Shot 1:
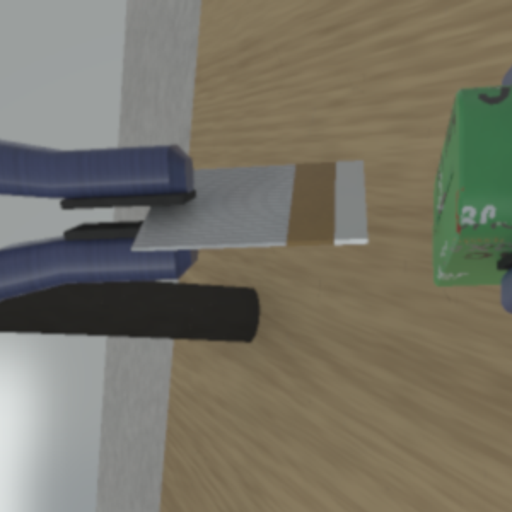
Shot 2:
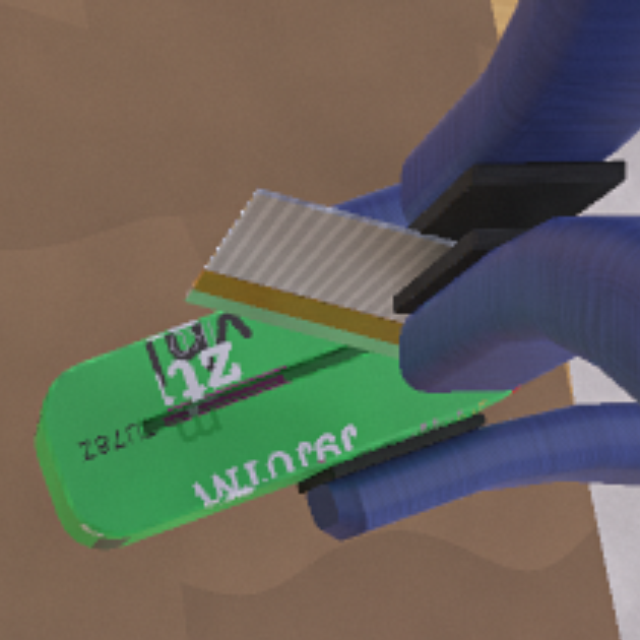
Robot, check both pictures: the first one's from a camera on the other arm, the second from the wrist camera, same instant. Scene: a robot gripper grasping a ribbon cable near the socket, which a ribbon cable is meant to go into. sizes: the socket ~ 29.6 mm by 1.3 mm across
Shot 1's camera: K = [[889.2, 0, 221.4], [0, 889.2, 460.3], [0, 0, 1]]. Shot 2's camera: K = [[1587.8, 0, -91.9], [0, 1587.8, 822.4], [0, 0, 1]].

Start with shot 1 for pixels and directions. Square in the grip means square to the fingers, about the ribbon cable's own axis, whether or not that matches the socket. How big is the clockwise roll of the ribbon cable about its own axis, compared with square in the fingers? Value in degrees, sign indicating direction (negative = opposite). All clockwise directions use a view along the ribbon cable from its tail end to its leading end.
16

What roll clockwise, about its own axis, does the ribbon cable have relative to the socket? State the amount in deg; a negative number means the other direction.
35

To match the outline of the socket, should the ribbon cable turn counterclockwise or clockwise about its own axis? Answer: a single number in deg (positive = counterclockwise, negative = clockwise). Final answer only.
35

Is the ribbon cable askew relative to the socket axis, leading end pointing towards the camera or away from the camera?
Away

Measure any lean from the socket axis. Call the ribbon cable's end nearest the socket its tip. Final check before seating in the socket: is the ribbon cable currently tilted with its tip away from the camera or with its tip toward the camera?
It is tilted with its tip 2° away from the camera.

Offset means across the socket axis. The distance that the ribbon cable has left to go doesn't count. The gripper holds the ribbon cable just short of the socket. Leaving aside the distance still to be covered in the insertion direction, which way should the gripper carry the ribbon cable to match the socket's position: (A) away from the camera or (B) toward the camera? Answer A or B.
A

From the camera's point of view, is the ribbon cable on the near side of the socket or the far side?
The near side.
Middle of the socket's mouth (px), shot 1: x=443, y=198
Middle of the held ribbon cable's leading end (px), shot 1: x=365, y=198
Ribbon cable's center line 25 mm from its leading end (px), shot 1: x=183, y=206
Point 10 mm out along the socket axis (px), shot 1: x=369, y=201
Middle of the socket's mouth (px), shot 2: x=291, y=372
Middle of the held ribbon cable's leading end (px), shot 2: x=343, y=340
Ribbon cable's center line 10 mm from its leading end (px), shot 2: x=376, y=313
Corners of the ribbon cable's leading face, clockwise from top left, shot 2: x=192, y=296, x=495, y=377, x=493, y=384, x=191, y=303
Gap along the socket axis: 10.6 mm
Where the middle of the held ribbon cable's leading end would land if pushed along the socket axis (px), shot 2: x=317, y=364
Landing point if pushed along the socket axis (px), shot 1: x=445, y=194

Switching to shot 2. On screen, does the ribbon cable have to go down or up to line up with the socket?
Down
